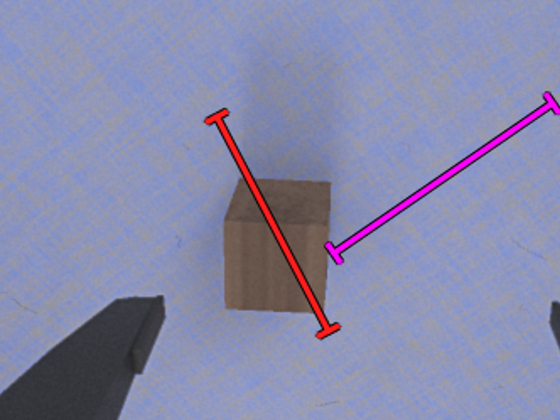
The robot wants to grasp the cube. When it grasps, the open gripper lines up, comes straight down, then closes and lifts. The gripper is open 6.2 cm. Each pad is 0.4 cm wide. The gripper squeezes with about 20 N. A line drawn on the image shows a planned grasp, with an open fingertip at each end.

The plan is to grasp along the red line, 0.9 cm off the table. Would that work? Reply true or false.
true
